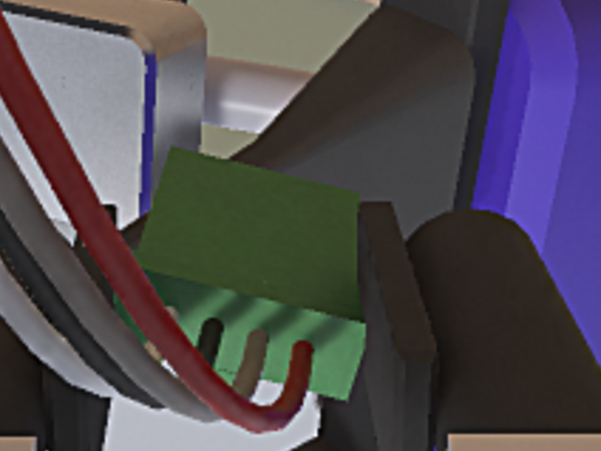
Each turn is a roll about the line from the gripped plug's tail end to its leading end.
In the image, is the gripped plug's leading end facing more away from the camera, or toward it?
Away
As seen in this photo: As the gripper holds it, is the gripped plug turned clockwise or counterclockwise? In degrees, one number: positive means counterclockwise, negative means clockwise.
-14
